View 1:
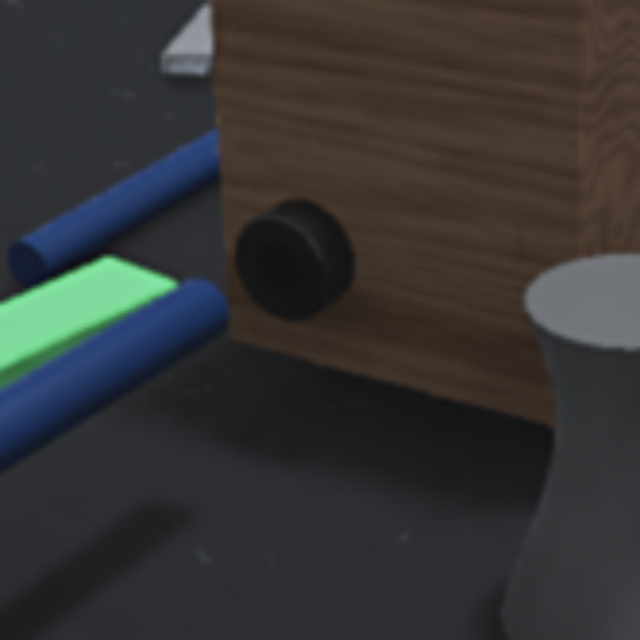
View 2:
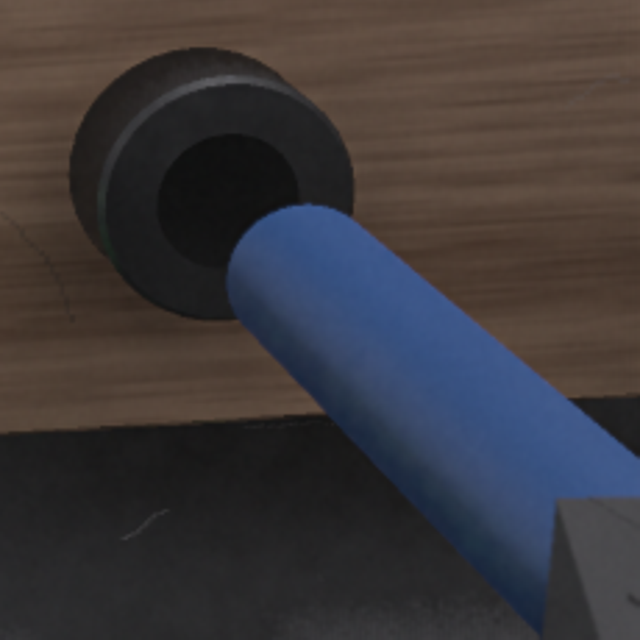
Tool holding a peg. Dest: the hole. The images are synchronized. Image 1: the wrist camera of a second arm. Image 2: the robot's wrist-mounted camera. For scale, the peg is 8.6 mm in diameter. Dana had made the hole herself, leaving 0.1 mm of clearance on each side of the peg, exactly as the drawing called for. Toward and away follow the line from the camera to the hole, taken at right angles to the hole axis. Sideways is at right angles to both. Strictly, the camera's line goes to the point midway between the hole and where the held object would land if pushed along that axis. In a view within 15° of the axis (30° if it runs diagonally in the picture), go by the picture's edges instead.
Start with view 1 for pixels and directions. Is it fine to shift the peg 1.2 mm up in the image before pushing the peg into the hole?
Not yet. That move goes the wrong way. Move the peg 1.2 mm down in the image. Then push it straight in.
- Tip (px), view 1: [203, 308]
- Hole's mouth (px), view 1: [279, 270]
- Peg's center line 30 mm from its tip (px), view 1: [50, 401]
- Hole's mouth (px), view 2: [227, 201]
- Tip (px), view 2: [302, 277]
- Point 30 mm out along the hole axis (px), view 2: [411, 383]
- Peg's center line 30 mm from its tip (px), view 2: [524, 486]
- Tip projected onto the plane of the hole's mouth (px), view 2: [214, 189]
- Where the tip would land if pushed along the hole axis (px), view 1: [274, 263]
